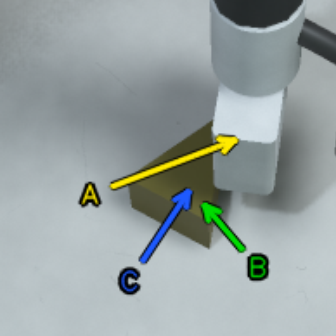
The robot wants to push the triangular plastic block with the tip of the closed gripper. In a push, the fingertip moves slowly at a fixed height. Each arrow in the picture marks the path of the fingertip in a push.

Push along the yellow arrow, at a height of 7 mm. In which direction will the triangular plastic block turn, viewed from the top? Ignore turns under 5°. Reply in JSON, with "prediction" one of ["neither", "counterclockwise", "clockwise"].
{"prediction": "clockwise"}
